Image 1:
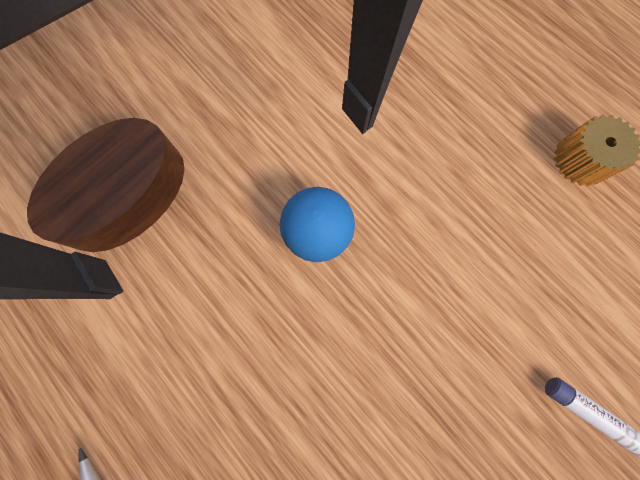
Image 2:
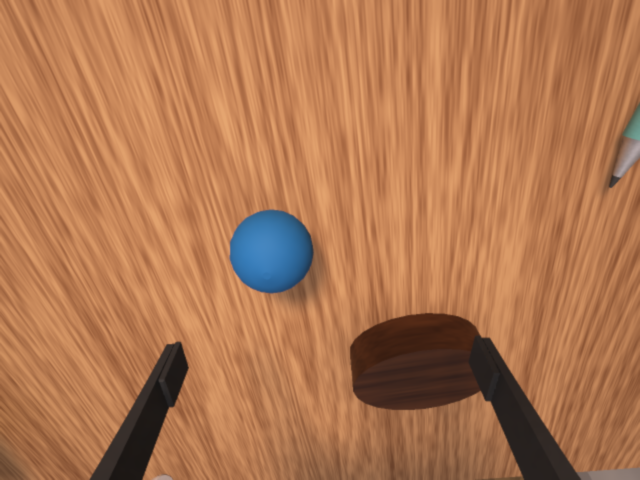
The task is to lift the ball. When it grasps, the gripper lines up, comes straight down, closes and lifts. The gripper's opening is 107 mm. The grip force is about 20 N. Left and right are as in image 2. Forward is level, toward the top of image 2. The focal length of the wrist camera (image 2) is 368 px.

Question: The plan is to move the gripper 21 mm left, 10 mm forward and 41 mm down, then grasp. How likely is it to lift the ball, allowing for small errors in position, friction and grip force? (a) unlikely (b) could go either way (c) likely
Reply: c

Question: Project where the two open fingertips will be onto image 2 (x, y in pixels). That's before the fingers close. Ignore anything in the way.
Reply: [163, 269] and [397, 263]

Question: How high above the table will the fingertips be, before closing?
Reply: 22 mm

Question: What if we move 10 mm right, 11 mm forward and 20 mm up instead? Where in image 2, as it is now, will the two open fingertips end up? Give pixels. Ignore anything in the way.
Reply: [192, 378] and [533, 372]

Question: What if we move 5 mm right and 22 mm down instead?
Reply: [212, 314] and [463, 309]

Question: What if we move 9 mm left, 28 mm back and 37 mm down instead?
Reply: [201, 335] and [415, 331]

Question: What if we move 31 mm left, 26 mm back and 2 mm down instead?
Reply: [124, 395] and [381, 390]
